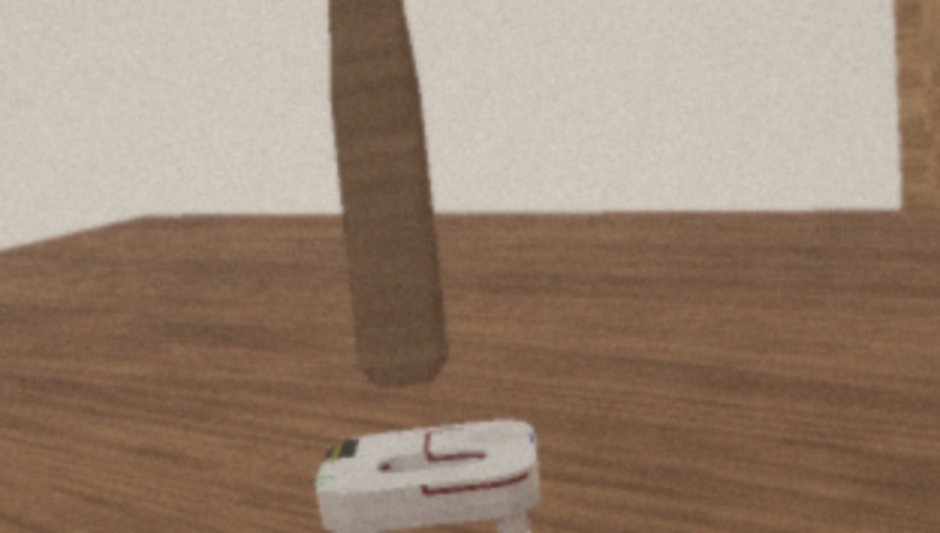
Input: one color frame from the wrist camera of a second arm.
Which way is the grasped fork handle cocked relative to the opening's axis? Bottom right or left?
left
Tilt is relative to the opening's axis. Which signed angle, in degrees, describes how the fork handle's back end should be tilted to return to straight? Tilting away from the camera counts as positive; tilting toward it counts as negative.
-19°
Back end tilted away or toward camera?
away
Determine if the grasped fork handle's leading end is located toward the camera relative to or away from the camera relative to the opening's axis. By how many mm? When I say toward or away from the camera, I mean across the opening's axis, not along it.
0.3 mm away
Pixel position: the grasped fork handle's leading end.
x=405, y=385
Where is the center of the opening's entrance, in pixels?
x=432, y=460
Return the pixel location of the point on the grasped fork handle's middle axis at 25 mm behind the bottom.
x=390, y=243
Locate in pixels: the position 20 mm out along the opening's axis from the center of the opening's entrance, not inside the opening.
x=416, y=350
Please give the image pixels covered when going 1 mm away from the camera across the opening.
1.7
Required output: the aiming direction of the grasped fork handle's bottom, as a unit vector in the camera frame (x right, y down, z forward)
[0.10, 0.99, -0.05]
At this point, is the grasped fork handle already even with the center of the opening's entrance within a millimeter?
no
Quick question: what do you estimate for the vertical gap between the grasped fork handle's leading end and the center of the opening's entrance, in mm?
14.2
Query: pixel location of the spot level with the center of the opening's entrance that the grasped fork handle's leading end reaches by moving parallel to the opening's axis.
x=417, y=461
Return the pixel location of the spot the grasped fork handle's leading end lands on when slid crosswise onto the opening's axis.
x=421, y=383
